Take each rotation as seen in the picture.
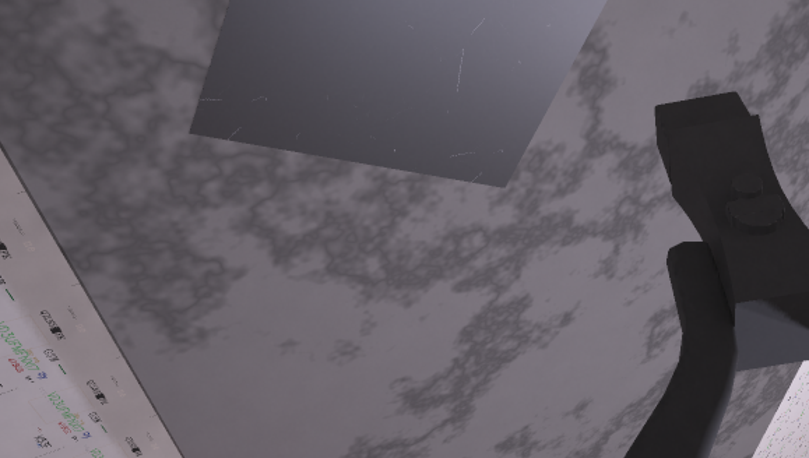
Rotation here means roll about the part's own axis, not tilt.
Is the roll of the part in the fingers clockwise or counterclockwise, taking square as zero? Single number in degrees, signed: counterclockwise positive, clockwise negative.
11
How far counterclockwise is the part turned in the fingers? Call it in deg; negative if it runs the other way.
11
